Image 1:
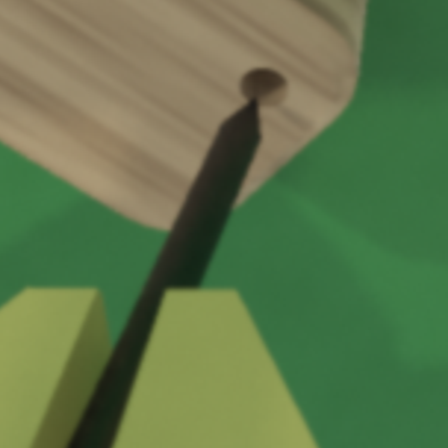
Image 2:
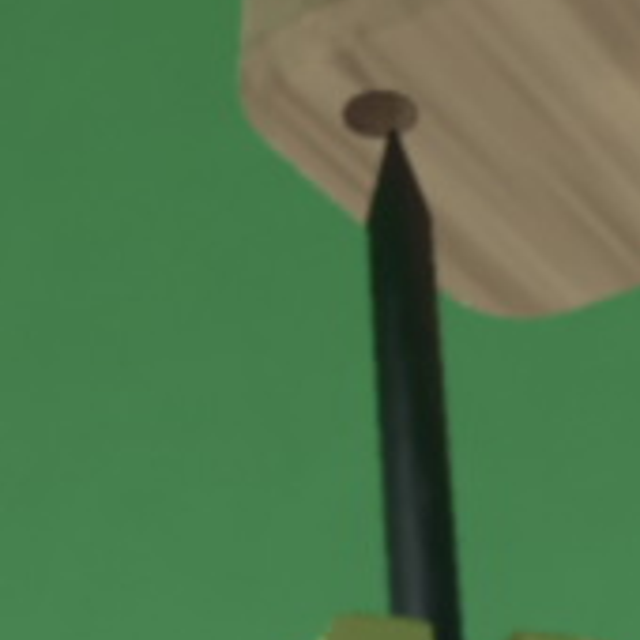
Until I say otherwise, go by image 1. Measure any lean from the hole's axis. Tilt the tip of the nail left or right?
Left

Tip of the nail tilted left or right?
Right

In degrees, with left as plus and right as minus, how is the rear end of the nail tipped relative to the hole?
+7°

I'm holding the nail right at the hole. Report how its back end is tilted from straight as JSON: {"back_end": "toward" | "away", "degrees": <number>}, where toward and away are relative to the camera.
{"back_end": "toward", "degrees": 7}
